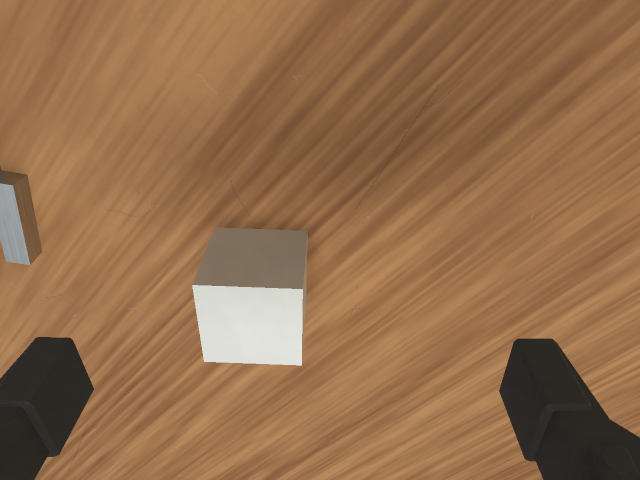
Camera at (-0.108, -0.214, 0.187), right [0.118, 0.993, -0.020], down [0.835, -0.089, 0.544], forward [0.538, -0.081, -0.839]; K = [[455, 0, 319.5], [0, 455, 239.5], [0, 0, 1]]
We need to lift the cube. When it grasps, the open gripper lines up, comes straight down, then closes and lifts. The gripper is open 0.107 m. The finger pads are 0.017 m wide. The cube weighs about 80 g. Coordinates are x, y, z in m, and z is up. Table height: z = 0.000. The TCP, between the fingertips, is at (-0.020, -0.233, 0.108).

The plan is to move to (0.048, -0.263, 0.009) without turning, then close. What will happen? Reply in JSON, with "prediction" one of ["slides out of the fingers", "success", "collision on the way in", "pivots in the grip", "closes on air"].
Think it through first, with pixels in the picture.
Open fingertips: (166, 312) and (371, 313)
Their height above the table: 0.009 m
Way in: clear.
The fingers overlap it by 0.035 m from their tips.
Width at the pads: 0.043 m
Once gripped, the pads press on it head-on.
Weight: about 80 g
Center of mass: (257, 294), 0.021 m horizontally from the middle of where it's gripped
The pads can hold that.
Answer: {"prediction": "success"}
